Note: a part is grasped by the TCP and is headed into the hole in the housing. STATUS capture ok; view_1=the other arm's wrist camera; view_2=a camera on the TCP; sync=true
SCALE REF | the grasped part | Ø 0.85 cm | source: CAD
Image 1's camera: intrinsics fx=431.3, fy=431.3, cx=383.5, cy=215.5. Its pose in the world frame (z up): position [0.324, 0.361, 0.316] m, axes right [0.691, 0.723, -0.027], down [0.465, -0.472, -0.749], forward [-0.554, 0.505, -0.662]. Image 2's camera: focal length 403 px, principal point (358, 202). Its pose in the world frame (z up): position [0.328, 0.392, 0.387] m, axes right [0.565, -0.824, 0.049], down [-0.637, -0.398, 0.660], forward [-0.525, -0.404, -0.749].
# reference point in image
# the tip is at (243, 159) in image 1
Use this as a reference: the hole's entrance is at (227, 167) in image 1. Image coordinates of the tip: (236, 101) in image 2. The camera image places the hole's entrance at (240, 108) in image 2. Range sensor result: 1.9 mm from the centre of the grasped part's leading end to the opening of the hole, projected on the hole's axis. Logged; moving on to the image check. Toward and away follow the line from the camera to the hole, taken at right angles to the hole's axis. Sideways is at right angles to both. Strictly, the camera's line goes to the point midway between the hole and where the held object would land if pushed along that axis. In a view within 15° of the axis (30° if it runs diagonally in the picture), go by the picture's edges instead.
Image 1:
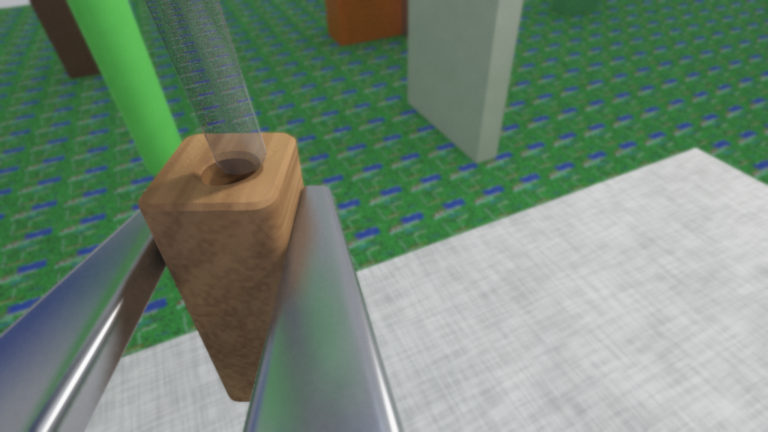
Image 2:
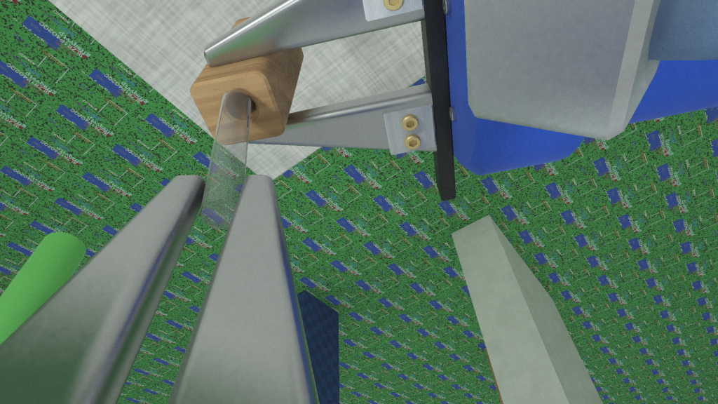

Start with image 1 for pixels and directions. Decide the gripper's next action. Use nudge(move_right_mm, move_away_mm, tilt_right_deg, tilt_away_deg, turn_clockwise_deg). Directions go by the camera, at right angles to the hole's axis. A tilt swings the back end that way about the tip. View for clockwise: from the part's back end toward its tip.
nudge(-2.9, 2.0, 5, 8, 0)
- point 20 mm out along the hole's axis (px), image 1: (193, 51)
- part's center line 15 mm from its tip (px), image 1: (213, 80)
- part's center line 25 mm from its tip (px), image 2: (230, 147)
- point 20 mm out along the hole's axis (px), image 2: (224, 144)
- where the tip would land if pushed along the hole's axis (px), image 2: (238, 98)
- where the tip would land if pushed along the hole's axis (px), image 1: (245, 168)
